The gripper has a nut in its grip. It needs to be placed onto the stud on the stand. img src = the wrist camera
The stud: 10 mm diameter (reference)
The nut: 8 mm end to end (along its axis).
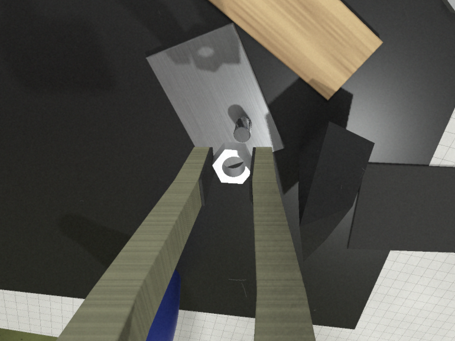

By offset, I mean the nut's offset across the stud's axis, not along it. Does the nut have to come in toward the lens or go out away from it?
out

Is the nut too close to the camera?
Yes.

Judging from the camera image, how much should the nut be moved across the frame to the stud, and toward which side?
2.0 mm toward the right

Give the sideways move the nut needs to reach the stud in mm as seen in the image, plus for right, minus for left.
+2.0 mm

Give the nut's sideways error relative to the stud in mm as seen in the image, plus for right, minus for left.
-2.0 mm

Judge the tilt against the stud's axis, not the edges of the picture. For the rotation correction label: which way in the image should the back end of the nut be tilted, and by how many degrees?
Left, 7.7°
